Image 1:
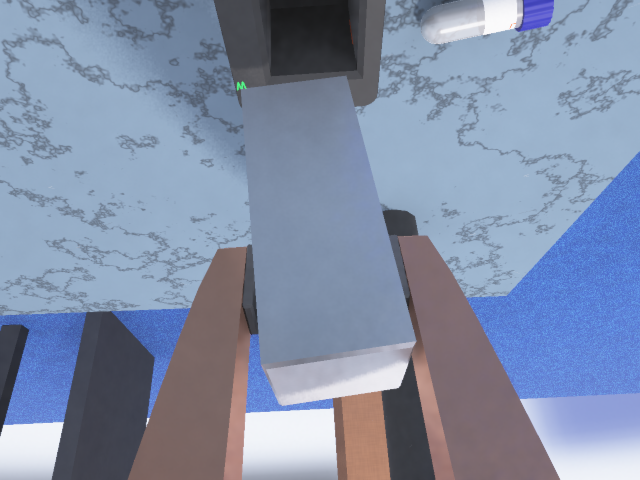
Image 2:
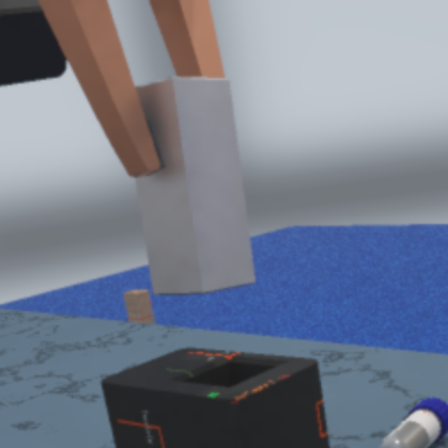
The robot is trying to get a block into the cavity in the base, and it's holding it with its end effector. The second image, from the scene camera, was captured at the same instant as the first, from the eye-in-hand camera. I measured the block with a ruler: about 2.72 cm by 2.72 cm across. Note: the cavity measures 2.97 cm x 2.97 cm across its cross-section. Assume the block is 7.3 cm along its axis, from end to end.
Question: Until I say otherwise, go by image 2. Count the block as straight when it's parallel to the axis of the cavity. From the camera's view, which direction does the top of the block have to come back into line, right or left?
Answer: Left

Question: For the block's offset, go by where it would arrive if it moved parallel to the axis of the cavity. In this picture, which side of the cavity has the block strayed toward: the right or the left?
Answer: It has strayed toward the left.

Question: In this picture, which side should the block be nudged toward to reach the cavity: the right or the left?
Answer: It should be nudged toward the right.

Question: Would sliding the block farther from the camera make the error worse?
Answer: No

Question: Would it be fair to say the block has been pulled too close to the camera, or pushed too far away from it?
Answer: pulled

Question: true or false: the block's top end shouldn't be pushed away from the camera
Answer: true

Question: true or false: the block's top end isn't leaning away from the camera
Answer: false
